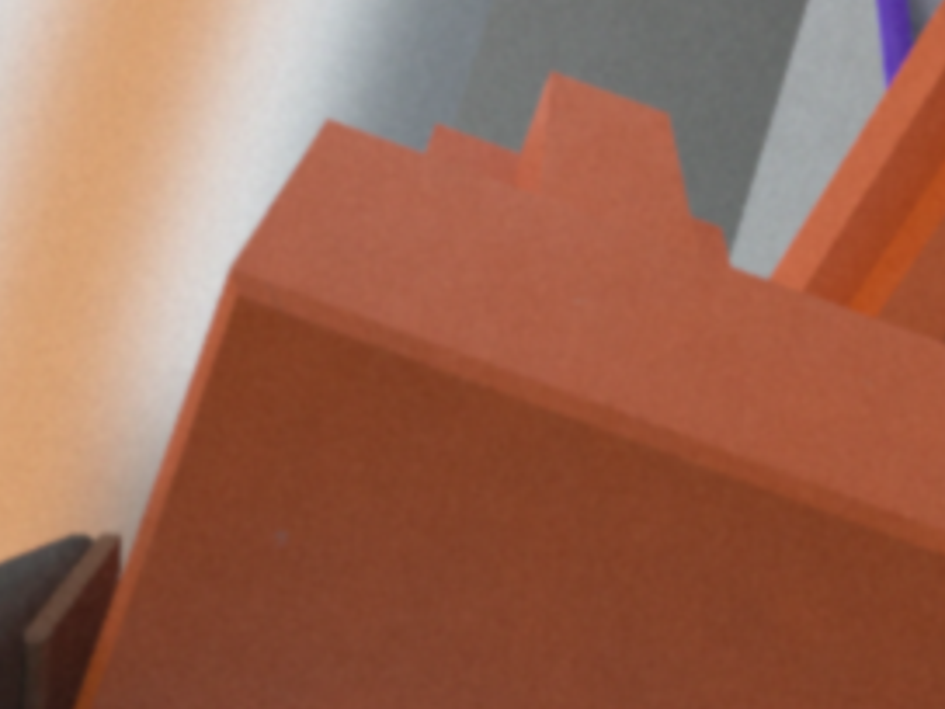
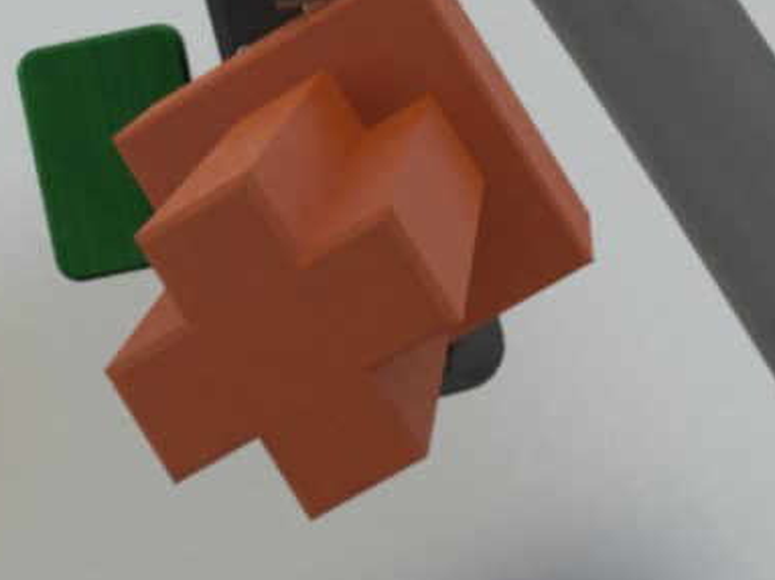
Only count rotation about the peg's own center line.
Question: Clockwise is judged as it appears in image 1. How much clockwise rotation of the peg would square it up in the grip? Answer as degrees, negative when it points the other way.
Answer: -17
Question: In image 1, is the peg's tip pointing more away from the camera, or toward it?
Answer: away
